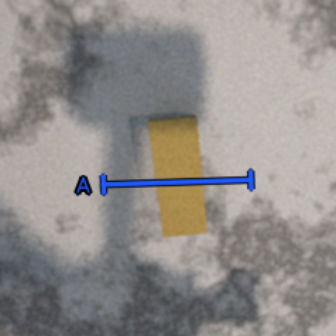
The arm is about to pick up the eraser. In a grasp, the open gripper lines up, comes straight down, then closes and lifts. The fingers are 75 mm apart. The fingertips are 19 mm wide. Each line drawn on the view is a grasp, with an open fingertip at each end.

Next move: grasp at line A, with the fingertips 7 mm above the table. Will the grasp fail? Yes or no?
No
